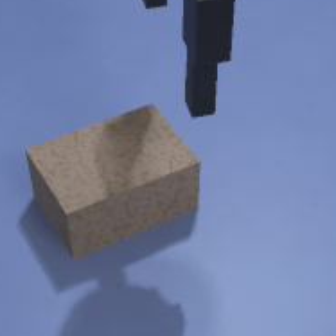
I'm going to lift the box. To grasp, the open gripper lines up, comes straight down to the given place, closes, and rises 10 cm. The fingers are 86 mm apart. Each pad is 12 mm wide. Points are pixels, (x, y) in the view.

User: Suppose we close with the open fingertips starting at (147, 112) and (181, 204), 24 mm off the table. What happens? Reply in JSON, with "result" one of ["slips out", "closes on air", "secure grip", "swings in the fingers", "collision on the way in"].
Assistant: {"result": "secure grip"}
